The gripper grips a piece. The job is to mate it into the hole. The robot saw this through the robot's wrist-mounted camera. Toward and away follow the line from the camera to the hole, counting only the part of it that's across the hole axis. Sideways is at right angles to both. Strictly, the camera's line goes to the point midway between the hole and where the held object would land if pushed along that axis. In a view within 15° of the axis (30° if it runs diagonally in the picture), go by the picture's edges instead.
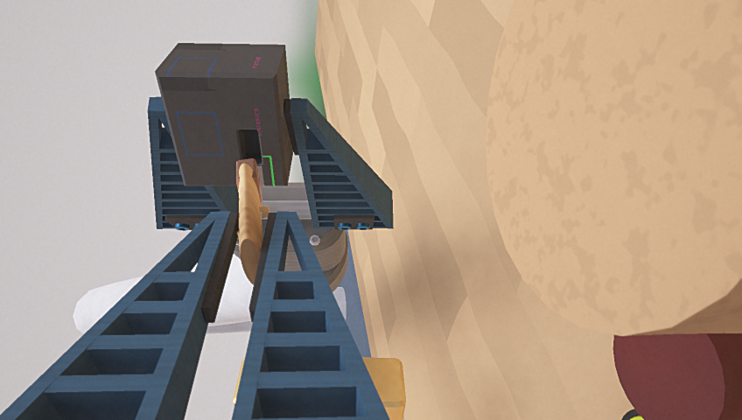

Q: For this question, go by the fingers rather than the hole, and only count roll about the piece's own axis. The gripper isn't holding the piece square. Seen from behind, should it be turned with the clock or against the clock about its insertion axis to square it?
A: It should be turned with the clock.
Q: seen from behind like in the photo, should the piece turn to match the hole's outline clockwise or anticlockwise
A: clockwise
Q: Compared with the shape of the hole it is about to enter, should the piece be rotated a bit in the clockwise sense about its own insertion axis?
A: Yes
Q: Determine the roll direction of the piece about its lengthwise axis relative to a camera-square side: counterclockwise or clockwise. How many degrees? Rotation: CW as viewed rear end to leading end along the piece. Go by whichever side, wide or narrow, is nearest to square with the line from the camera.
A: 9° counterclockwise
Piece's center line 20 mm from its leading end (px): x=250, y=222
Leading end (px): x=249, y=175
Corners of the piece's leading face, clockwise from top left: x=236, y=160, x=255, y=158, x=261, y=189, x=243, y=191
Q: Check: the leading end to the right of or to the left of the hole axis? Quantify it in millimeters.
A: 1.8 mm right
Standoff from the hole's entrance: 6.2 mm
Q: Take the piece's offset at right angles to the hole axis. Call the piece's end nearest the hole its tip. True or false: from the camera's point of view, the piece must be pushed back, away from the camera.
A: False
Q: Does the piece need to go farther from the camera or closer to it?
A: Closer to the camera, by 4.4 mm.
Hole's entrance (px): x=250, y=148
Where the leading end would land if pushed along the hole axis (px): x=252, y=162
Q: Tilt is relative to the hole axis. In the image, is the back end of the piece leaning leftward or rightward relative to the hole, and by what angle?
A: Rightward, 10°
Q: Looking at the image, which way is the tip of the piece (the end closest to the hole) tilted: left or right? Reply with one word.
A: left
